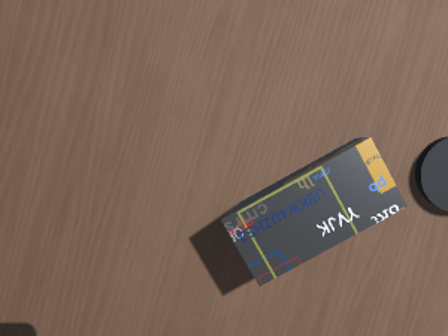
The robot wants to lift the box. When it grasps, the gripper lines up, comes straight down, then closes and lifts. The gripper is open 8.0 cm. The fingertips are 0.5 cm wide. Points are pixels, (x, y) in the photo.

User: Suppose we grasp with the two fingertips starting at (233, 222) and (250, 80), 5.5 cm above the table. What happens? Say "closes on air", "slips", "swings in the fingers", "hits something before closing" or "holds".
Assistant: hits something before closing
